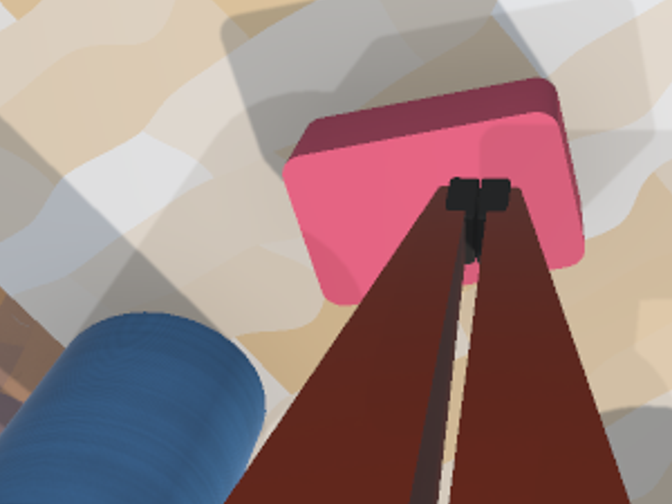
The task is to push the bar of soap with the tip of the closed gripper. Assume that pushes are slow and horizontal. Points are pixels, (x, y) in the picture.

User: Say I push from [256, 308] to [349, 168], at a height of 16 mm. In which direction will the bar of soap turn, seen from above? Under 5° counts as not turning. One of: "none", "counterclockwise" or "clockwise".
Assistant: clockwise
